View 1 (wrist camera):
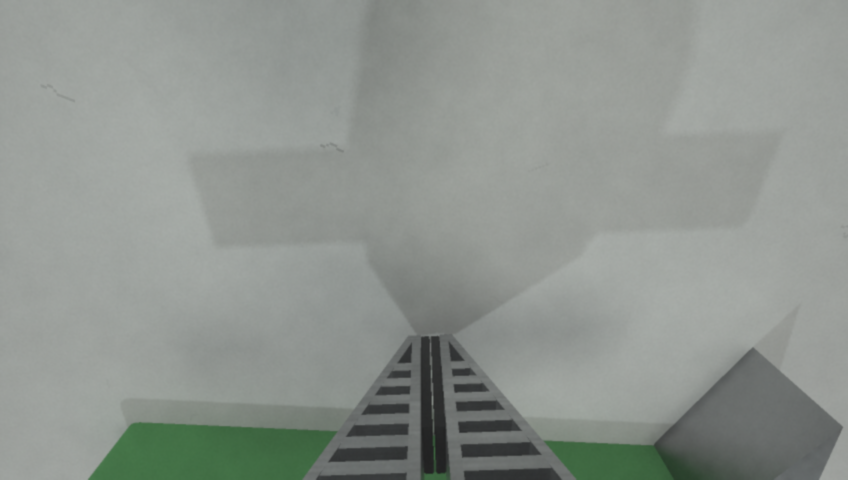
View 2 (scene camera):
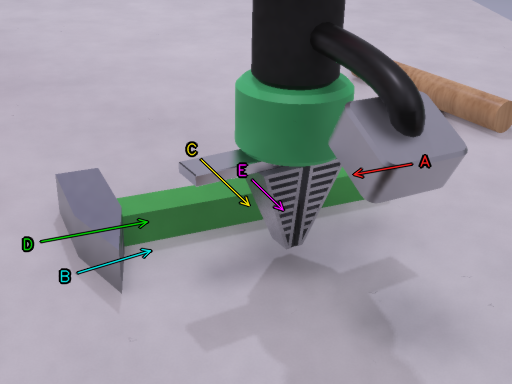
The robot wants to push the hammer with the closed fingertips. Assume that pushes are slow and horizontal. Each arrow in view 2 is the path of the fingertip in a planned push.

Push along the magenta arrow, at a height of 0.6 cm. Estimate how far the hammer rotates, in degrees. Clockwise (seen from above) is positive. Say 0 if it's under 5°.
20
